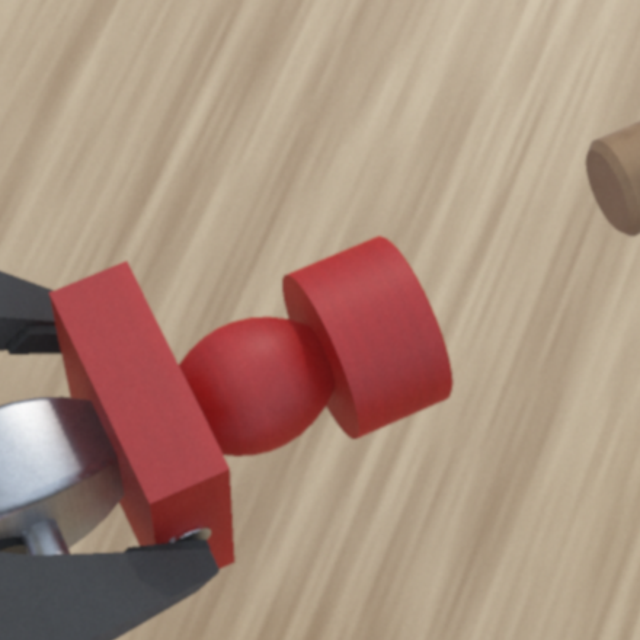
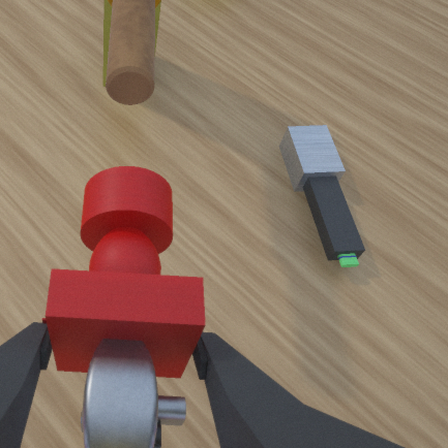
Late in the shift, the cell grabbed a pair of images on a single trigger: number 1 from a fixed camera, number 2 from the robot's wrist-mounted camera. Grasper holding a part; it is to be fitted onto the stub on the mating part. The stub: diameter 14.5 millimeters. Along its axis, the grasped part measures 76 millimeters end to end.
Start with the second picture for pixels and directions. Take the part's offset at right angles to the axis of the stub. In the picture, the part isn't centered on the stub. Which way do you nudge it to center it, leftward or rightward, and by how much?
Leftward, 0.8 mm
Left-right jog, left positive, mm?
0.8 mm
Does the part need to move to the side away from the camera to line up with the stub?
No
